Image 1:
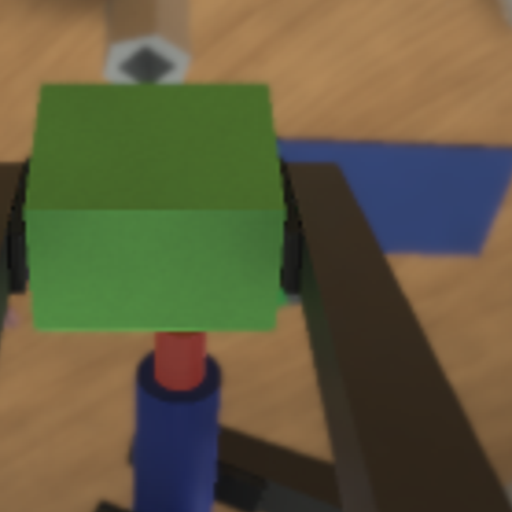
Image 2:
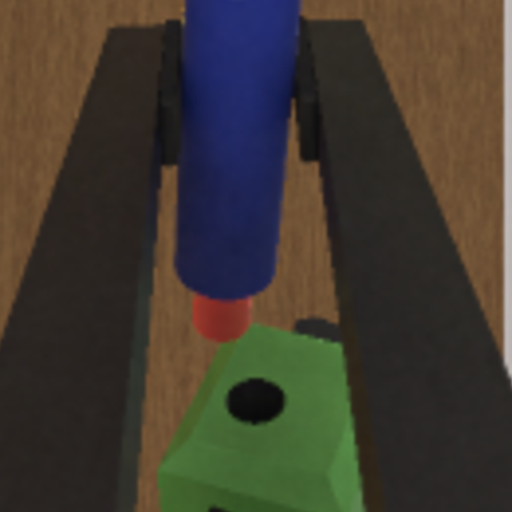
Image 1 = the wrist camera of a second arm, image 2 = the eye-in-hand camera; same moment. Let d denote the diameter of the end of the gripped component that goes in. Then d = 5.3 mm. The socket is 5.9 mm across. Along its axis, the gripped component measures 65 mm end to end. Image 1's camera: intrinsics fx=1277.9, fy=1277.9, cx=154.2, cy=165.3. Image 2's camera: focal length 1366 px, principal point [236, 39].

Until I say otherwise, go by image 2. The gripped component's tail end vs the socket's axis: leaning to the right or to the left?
Right
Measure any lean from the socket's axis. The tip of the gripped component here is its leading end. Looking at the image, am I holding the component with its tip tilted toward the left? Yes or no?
Yes
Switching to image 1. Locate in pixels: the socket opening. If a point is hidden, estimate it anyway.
[172, 262]
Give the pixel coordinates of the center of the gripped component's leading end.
[181, 321]
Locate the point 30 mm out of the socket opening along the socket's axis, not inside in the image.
[170, 466]
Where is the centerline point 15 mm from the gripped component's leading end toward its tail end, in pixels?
[176, 427]
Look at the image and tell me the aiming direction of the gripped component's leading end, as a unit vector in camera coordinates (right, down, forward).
[0.03, -0.84, -0.54]
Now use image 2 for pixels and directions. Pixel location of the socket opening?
[255, 401]
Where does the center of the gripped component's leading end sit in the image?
[221, 322]
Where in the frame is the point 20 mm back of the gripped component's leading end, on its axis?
[232, 150]
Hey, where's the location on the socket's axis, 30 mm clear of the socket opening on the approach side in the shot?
[247, 154]
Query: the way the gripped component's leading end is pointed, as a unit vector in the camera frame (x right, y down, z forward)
[-0.06, 0.84, 0.54]
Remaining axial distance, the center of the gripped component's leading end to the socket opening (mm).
10.5 mm
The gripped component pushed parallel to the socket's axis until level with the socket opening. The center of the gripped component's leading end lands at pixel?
[225, 401]
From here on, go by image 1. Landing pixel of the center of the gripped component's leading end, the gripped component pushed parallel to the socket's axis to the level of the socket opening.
[183, 243]
